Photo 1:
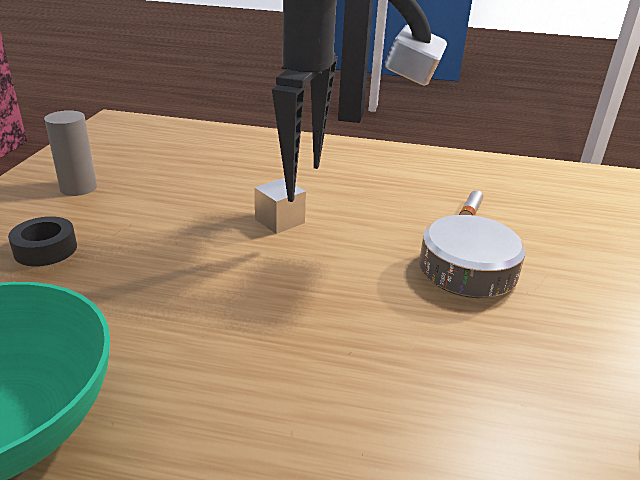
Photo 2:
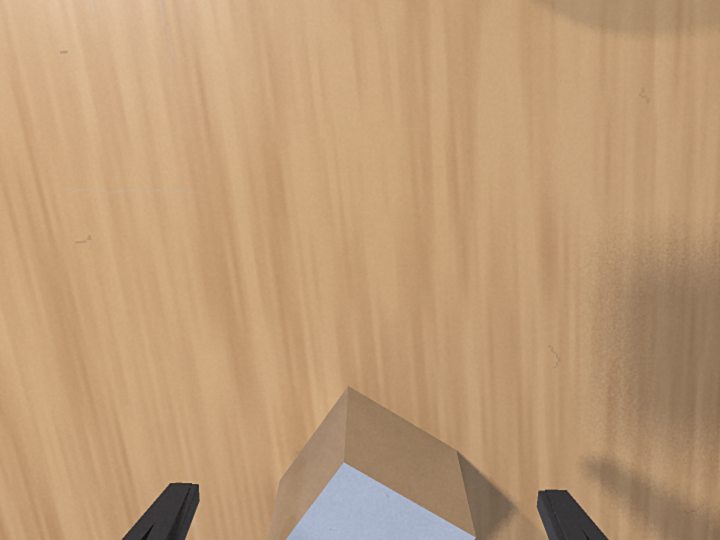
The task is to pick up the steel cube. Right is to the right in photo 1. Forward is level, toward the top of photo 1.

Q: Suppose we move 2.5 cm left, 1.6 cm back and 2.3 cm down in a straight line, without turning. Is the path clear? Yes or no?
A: No
